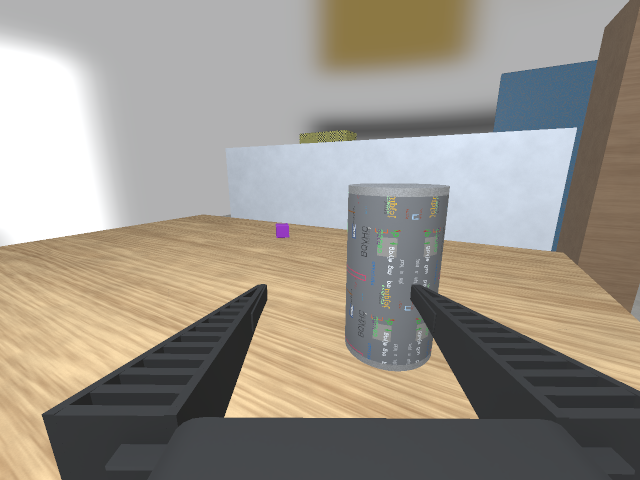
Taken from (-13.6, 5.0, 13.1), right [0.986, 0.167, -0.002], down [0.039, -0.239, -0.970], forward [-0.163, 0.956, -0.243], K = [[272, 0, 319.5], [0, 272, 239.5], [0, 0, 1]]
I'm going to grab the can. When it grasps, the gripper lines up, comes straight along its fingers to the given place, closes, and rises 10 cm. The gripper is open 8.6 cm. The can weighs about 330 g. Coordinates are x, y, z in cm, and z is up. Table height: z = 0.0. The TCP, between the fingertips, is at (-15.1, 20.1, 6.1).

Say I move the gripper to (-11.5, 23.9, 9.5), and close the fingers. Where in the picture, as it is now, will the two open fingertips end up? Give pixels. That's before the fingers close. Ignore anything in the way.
(334, 225) and (460, 225)

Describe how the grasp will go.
It's held firmly, and lifts cleanly.
